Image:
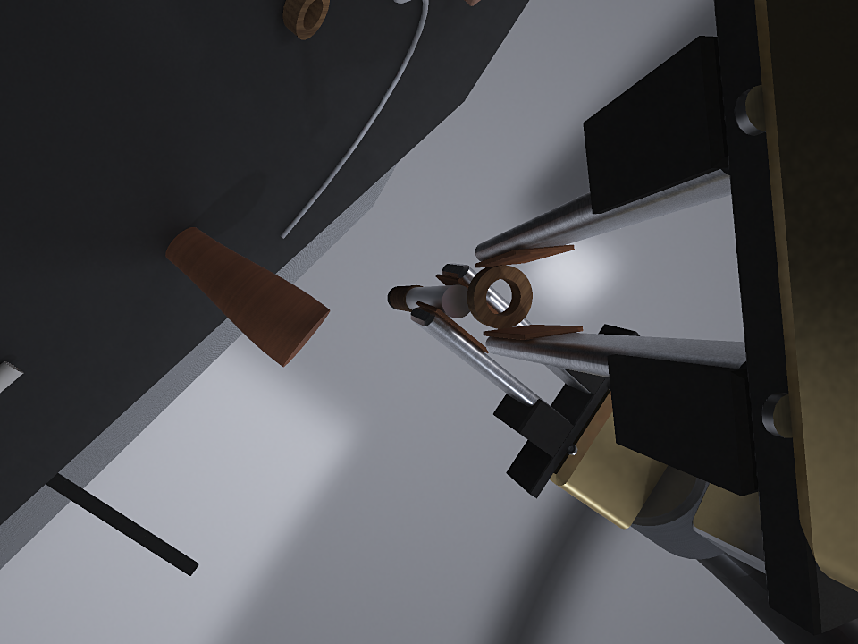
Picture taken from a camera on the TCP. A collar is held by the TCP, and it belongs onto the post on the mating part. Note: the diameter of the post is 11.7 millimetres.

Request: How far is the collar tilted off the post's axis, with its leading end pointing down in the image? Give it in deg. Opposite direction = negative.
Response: -3.4
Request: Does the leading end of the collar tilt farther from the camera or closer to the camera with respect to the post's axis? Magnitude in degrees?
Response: 0.4 degrees closer
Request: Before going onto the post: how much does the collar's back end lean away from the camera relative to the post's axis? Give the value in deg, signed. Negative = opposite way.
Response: +0.4
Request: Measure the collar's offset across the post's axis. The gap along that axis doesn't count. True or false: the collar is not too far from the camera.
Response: False
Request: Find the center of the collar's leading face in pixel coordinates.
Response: [495, 296]
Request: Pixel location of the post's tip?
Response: [457, 301]
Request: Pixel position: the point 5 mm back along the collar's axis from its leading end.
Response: [501, 297]
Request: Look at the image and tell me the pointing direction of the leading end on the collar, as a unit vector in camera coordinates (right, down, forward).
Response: [-0.26, -0.13, 0.96]
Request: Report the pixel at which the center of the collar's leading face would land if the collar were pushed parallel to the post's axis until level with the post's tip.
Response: [489, 296]
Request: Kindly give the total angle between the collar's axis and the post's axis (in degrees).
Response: 3.4
